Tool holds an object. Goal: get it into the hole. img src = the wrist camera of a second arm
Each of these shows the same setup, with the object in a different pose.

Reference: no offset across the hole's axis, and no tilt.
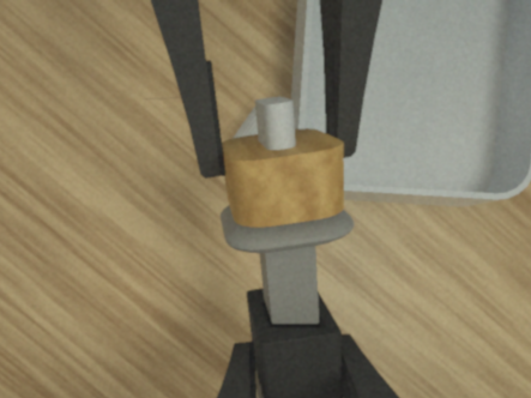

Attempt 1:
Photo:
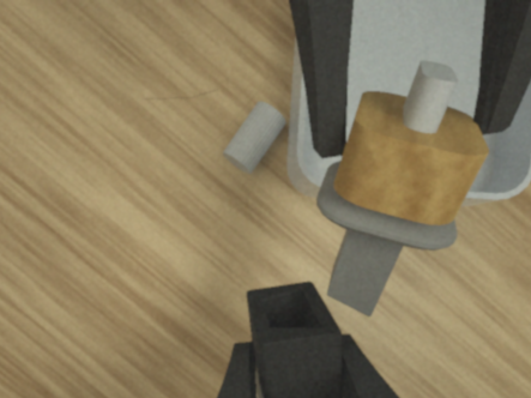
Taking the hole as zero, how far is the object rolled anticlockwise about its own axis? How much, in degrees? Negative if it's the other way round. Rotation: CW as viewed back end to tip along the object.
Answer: -22

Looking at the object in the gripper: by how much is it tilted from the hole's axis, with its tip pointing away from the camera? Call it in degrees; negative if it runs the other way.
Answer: 9

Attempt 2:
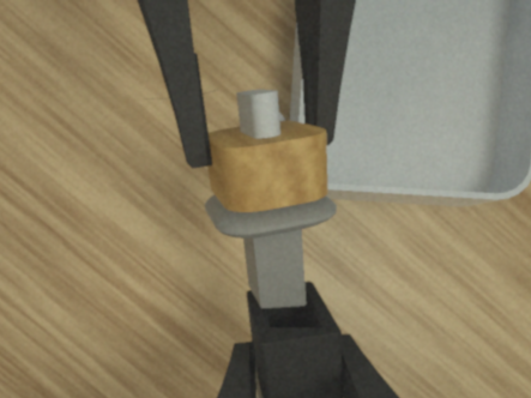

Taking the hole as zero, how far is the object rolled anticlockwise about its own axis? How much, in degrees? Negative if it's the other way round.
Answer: 7

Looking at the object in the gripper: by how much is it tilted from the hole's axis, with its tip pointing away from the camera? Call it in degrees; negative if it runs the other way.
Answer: 0

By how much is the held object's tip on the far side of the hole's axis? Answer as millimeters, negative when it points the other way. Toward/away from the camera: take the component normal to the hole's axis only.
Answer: 6.3

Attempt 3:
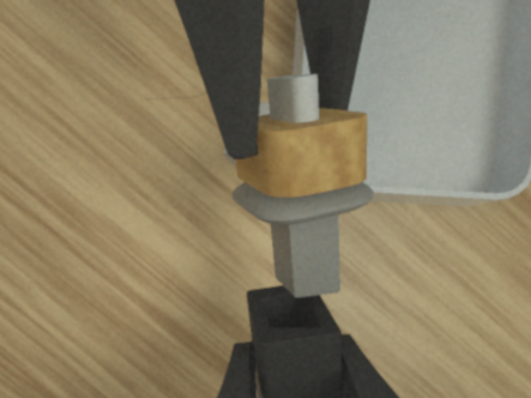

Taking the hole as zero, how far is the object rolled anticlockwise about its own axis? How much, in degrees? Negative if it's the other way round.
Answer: 12

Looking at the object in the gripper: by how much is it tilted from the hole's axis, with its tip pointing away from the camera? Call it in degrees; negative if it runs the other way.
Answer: 0

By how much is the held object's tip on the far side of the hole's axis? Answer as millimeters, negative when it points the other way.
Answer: 7.6

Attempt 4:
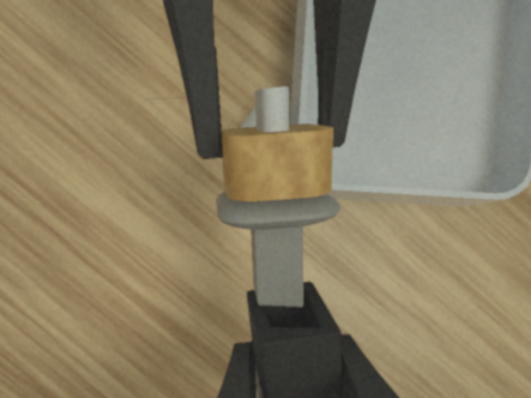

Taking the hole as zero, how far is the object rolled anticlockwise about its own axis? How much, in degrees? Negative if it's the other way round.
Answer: -1

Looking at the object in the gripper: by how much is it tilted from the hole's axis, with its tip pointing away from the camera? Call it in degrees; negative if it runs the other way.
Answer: -4

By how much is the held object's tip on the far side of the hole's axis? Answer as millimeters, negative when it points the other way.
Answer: 5.9

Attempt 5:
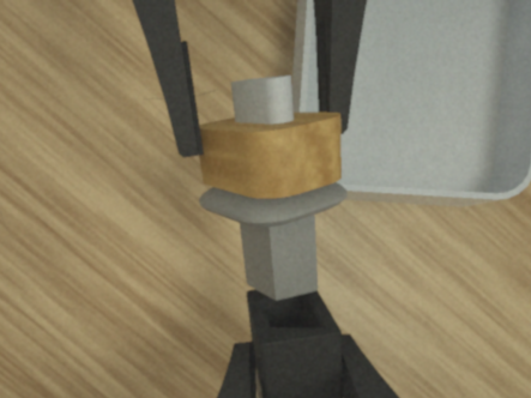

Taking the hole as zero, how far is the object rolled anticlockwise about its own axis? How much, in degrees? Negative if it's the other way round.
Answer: 27

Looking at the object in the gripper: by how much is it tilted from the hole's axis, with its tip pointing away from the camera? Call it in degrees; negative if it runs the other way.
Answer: 0

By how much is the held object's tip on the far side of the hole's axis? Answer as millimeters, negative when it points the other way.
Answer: 5.9

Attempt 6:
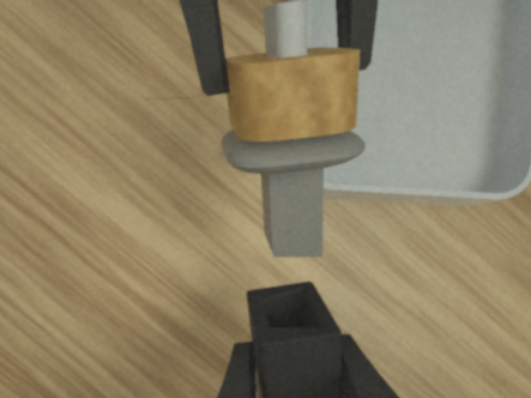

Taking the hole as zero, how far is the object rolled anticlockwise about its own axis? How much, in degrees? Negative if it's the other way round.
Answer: 0

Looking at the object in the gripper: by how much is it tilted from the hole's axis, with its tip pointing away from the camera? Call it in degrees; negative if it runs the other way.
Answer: 3

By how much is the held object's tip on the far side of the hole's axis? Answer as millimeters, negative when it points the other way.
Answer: 2.9

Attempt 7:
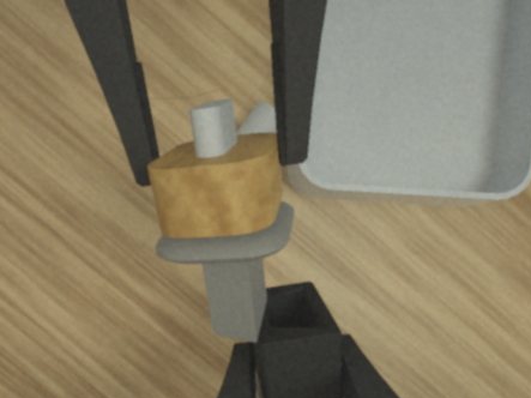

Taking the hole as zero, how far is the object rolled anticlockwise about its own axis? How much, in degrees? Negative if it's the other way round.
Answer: -15

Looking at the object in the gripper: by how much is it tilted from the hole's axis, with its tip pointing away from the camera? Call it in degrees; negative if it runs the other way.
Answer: 0

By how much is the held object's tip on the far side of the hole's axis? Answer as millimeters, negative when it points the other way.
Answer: -7.7
